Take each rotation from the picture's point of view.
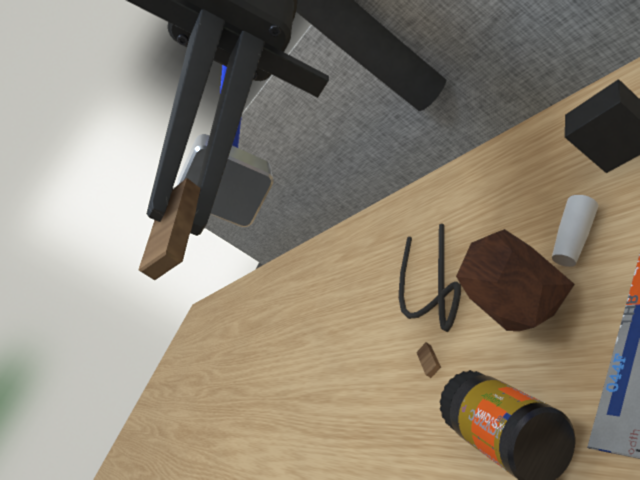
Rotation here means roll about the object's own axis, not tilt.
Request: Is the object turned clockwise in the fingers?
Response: yes
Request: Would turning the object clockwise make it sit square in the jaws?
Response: no
